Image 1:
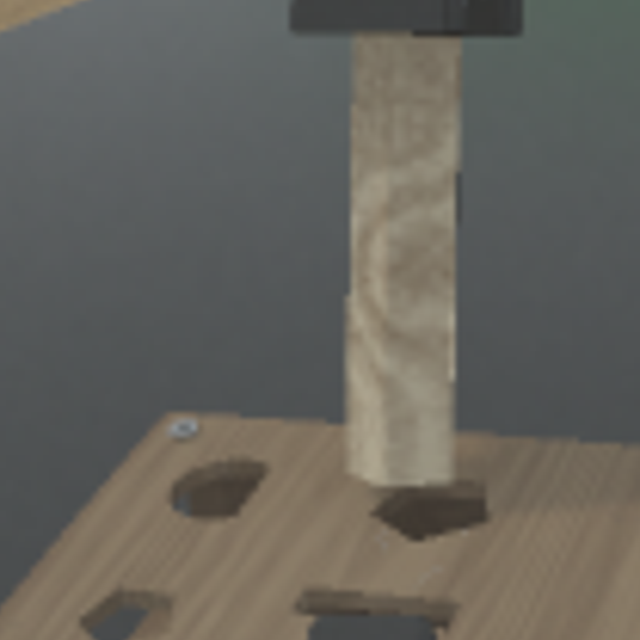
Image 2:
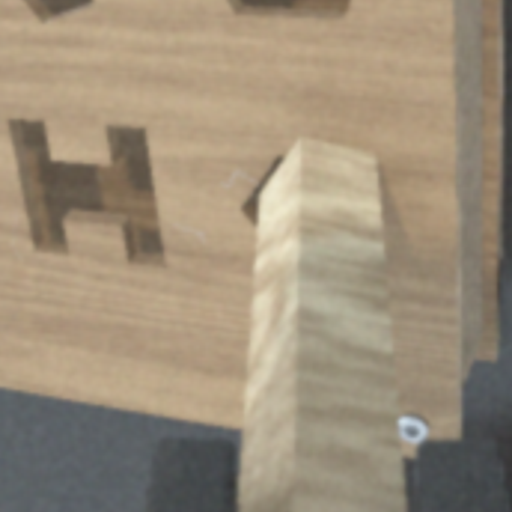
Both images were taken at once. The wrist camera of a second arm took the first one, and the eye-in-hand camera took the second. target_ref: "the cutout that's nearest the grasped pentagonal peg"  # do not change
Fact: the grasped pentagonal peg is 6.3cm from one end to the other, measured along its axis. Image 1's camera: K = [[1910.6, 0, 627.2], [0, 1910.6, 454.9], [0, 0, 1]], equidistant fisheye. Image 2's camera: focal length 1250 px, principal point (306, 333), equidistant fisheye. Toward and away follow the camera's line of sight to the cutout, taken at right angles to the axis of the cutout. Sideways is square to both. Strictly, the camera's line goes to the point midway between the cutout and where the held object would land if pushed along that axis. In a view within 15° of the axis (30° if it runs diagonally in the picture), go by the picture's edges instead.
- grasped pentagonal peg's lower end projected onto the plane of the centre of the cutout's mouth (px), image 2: (330, 181)
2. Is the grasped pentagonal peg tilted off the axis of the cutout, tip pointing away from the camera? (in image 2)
yes
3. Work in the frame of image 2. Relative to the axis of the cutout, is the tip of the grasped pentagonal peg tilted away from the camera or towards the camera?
away
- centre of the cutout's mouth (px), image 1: (434, 507)
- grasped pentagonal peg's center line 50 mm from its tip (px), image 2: (329, 501)
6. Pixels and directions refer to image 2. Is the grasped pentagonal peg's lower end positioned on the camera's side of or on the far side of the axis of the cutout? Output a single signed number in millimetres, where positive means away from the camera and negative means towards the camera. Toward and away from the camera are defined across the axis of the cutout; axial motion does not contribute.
-6.0
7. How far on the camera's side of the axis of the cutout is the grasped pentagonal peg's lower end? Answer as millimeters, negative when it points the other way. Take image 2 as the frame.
6.0
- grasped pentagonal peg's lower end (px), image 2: (324, 190)
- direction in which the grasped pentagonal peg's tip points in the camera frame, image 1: [-0.03, 0.98, 0.22]
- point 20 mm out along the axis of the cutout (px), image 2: (240, 309)
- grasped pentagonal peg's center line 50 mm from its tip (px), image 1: (412, 70)
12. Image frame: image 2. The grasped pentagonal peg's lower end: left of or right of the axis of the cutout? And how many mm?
right, 0.3 mm
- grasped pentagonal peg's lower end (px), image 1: (405, 474)
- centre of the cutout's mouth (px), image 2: (304, 215)
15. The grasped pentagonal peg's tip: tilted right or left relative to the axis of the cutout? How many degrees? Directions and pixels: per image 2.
left, 16°
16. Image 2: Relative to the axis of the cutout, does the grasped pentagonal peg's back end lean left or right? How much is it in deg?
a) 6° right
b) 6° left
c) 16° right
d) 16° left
c
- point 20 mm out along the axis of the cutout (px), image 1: (416, 363)
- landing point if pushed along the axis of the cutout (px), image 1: (407, 489)
